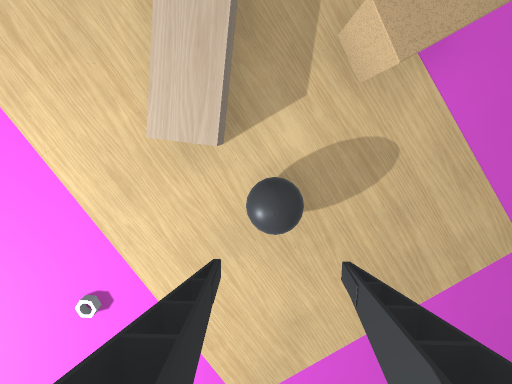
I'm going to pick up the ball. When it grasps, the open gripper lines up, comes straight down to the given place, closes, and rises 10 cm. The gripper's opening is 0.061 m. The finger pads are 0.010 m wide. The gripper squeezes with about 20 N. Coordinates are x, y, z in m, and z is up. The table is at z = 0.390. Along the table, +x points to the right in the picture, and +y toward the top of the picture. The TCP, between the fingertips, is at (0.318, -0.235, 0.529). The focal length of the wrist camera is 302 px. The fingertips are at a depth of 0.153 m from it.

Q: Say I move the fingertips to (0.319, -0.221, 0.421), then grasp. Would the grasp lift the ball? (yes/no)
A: yes
